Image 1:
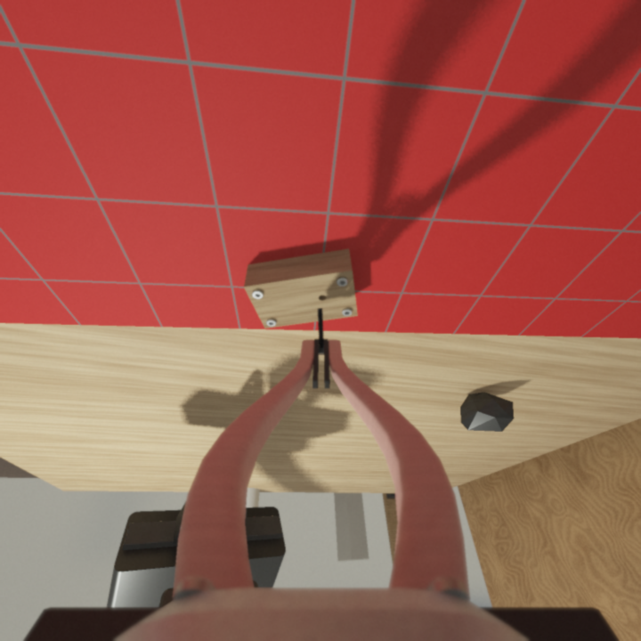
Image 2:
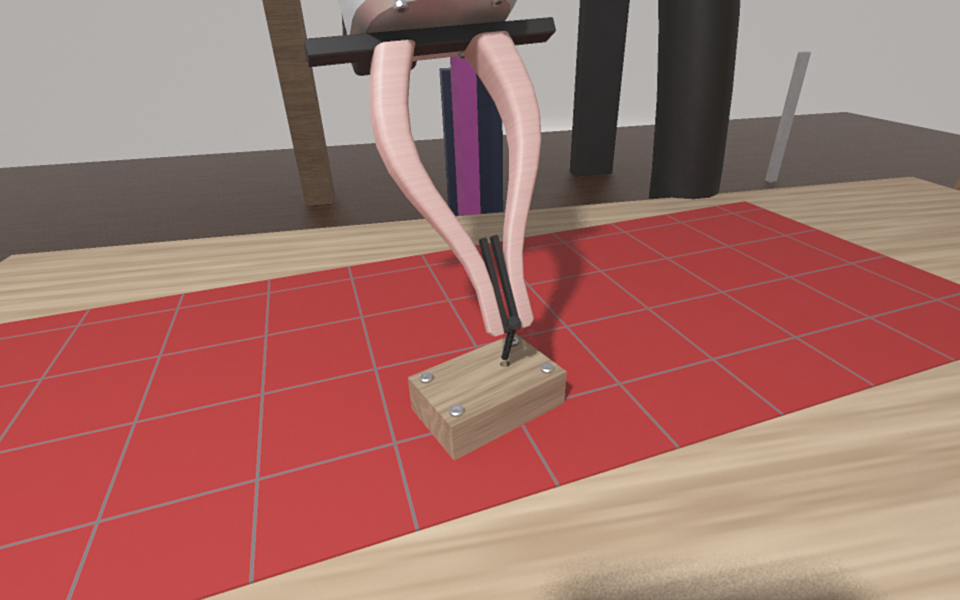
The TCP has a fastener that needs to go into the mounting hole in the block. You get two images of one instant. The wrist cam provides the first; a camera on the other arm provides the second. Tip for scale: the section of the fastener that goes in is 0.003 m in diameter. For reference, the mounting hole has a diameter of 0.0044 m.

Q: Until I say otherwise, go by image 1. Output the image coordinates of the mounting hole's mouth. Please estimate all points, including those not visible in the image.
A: [322, 297]
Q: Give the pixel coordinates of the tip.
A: [320, 308]
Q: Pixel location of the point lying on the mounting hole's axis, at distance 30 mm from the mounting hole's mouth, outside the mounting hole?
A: [325, 345]
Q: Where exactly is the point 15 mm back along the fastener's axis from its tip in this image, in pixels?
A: [321, 336]
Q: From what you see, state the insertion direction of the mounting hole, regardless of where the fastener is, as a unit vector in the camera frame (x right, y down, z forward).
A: [-0.04, -0.77, 0.64]
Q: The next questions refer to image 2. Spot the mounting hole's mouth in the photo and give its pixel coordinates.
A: [505, 364]
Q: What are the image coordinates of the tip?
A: [504, 357]
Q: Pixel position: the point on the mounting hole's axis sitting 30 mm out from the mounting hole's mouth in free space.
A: [504, 301]
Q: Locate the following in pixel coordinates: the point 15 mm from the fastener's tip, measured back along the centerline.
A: [510, 335]
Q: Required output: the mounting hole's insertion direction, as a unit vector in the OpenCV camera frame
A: [0.03, 0.87, 0.50]
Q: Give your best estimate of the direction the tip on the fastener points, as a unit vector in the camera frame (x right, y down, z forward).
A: [-0.12, 0.66, 0.74]
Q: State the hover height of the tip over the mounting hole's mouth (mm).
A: 5.4
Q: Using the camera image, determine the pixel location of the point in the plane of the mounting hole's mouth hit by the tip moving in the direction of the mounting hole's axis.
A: [504, 368]
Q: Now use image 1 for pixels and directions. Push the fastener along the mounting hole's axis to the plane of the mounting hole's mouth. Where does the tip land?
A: [319, 301]
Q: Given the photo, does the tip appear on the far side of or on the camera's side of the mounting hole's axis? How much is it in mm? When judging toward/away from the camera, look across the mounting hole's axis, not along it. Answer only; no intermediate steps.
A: 2.5 mm to the far side
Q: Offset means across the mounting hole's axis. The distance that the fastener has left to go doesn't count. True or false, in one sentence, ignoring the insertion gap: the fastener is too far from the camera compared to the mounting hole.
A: True, it is too far from the camera.
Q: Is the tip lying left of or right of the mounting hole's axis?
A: left
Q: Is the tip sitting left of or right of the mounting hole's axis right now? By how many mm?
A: 1.6 mm left
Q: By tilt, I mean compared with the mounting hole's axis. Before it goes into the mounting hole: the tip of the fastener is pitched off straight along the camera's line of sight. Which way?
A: Toward the lens
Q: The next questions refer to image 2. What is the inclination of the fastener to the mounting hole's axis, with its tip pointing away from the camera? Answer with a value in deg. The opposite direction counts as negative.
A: 18
